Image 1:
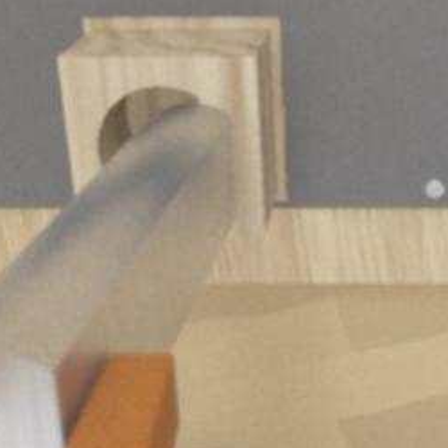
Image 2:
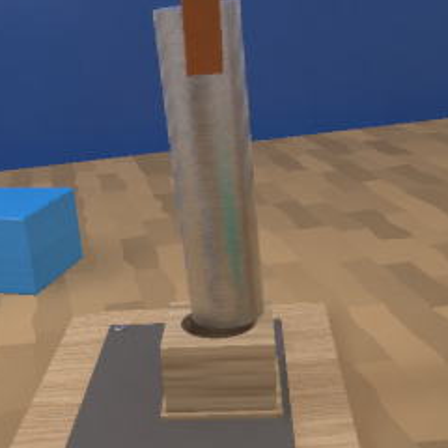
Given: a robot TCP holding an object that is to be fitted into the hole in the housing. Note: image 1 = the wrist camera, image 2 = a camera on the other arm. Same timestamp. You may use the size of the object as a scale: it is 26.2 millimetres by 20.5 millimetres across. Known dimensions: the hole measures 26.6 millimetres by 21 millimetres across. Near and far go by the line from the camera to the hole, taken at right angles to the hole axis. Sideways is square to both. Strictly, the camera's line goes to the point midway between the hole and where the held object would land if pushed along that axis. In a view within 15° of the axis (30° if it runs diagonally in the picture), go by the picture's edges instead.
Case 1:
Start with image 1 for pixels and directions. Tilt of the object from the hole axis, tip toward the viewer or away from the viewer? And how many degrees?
1.3° away

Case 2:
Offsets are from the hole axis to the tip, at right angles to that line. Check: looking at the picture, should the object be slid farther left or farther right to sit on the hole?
Farther left

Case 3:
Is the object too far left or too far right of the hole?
right

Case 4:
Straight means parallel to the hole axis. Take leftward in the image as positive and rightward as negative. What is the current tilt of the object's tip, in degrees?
-2.8°
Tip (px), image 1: (196, 166)
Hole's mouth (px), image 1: (164, 150)
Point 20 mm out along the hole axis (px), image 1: (141, 187)
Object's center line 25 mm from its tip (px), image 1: (167, 210)
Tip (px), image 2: (227, 312)
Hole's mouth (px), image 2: (218, 321)
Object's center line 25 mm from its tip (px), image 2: (220, 246)
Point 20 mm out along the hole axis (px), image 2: (215, 268)
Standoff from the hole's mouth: 0.09 cm
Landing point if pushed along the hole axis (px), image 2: (227, 314)
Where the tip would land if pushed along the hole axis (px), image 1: (197, 165)

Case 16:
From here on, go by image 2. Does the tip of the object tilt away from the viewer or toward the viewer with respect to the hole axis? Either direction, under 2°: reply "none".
none

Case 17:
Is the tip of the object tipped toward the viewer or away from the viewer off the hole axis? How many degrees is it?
1.6° away
